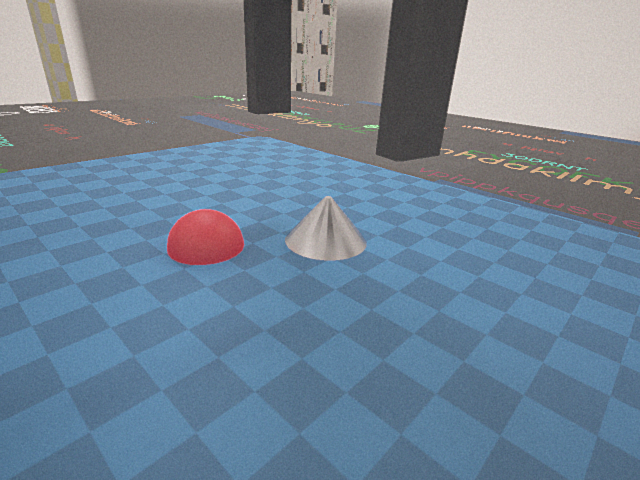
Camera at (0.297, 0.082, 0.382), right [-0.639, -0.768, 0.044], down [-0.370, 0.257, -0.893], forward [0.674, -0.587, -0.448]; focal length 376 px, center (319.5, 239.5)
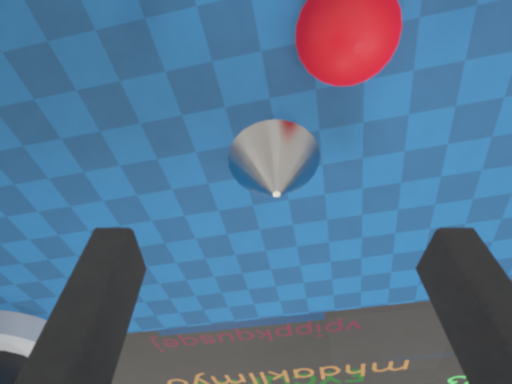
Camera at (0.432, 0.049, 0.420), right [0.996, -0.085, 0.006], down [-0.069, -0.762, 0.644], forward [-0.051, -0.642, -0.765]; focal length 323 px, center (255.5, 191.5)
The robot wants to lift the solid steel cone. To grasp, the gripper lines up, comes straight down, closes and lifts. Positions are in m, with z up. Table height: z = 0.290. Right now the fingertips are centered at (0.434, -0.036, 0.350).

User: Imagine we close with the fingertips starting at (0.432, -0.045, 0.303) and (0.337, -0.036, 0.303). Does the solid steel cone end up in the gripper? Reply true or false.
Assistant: false
